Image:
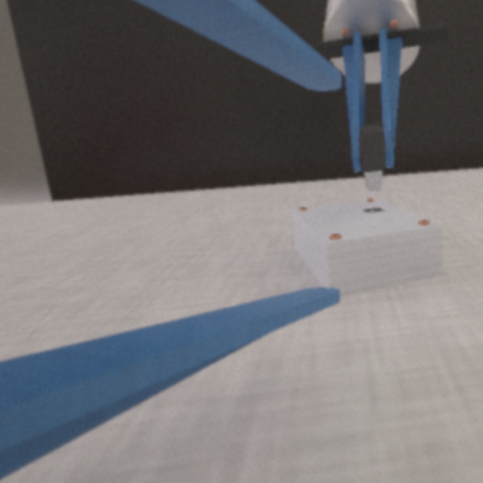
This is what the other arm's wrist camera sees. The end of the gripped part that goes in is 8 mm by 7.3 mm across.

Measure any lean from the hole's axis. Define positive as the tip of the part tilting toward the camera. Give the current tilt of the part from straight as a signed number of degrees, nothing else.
-19.2
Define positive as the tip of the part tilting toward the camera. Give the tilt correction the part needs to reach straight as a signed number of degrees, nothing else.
19.2
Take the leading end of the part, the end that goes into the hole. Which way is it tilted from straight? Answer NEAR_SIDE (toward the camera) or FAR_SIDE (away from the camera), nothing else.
FAR_SIDE
